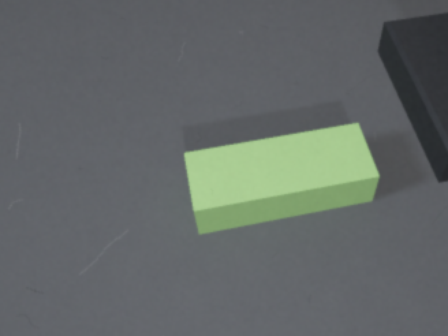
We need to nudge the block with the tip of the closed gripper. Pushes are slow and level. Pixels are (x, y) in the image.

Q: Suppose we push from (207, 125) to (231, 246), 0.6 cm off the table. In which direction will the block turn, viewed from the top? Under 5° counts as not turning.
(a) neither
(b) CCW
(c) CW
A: b
